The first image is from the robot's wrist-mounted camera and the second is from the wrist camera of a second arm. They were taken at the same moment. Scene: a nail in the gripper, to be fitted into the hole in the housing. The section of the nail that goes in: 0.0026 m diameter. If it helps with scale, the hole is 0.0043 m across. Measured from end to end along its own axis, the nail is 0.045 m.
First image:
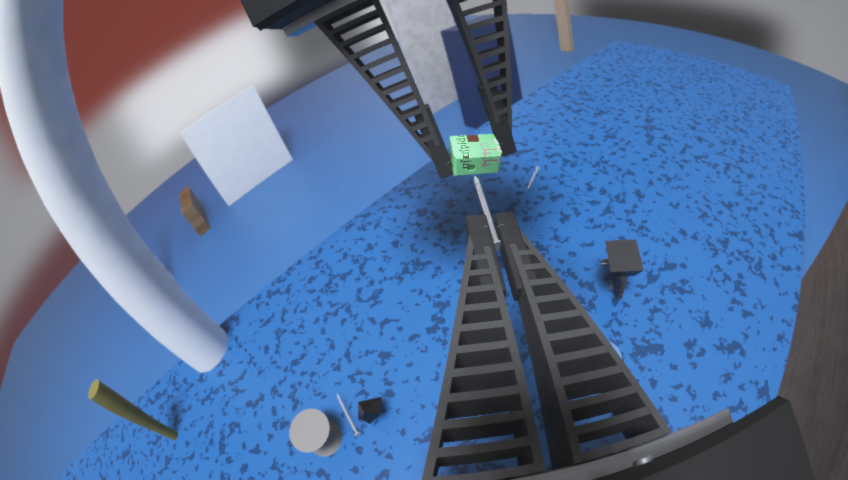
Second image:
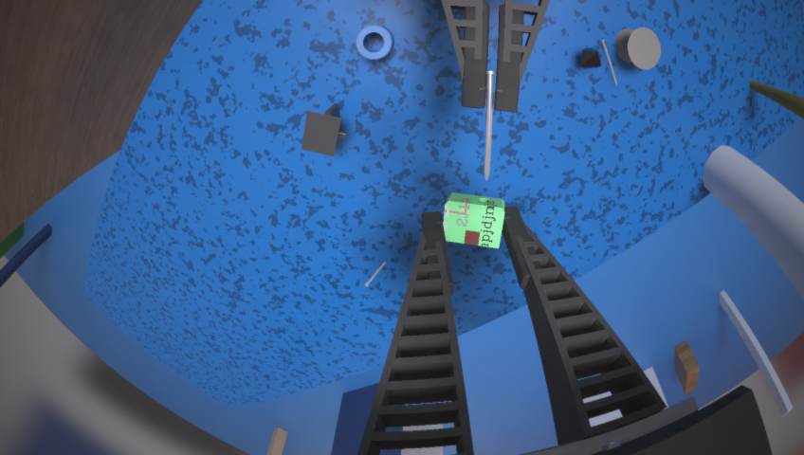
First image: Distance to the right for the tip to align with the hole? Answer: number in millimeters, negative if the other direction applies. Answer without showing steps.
-1

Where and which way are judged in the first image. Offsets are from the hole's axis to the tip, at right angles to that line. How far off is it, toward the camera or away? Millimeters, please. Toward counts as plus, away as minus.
+3 mm

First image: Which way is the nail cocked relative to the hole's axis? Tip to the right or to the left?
left

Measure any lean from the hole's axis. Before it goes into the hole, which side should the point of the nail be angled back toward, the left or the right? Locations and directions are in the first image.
It should be angled back toward the right.

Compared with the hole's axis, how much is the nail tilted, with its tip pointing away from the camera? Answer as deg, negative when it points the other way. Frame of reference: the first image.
1

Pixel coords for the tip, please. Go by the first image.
(474, 175)

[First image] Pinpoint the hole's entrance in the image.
(471, 167)

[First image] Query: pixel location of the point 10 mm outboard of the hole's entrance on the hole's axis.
(474, 180)

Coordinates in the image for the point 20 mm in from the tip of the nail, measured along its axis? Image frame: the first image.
(484, 203)

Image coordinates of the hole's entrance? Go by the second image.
(484, 200)

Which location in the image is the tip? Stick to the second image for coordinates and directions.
(486, 181)

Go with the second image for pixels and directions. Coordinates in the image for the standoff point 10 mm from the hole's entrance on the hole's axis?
(487, 178)

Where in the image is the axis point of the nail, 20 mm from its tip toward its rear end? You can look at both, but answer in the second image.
(488, 133)

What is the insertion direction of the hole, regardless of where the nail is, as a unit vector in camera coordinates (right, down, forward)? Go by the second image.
[-0.02, 0.90, 0.43]

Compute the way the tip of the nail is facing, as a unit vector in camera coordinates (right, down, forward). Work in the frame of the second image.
[0.03, 0.90, 0.43]

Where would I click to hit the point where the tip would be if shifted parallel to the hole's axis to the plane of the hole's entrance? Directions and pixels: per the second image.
(483, 202)

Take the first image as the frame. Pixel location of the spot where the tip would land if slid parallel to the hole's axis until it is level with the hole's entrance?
(471, 163)
